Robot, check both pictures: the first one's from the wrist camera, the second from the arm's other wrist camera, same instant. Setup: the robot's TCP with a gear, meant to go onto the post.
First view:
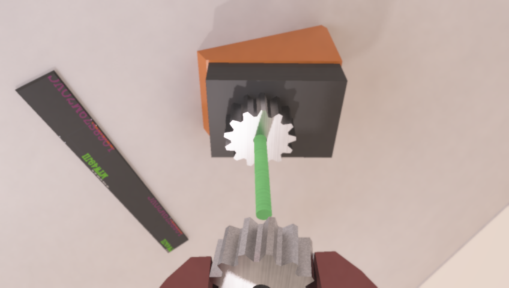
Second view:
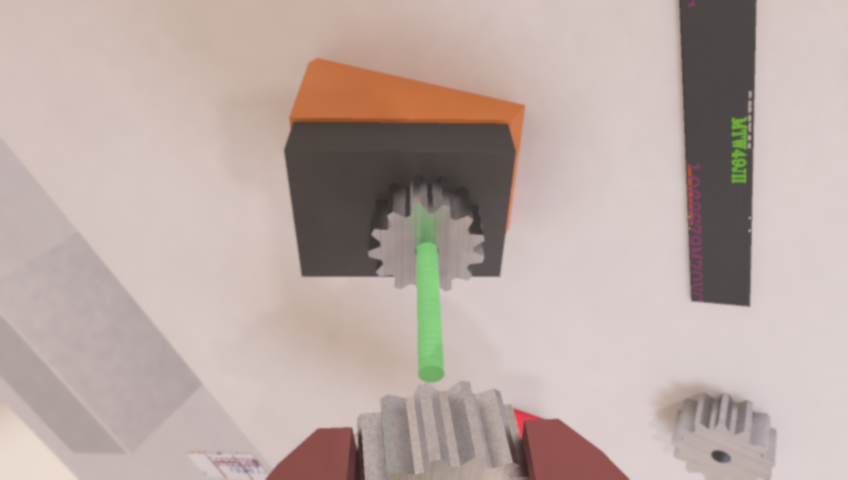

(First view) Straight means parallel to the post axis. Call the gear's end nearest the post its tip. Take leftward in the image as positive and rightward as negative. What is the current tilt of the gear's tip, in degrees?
-6°

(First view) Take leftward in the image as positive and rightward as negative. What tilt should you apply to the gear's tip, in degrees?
6°

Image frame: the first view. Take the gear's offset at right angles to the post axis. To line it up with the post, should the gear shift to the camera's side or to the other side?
the camera's side

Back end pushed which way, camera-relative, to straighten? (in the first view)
Away from the camera.

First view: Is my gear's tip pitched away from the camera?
Yes.
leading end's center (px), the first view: [265, 252]
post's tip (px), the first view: [263, 214]
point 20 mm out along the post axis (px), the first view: [266, 267]
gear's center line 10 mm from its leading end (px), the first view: [263, 279]
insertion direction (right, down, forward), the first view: [-0.02, -0.63, 0.78]
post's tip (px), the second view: [431, 374]
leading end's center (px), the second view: [433, 426]
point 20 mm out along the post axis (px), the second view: [434, 461]
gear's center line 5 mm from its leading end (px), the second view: [437, 451]
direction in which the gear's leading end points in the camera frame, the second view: [-0.13, -0.69, 0.71]
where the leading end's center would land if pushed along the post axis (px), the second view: [431, 369]
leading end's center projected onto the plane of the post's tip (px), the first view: [263, 217]

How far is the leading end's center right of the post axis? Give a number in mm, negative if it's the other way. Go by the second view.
0.1
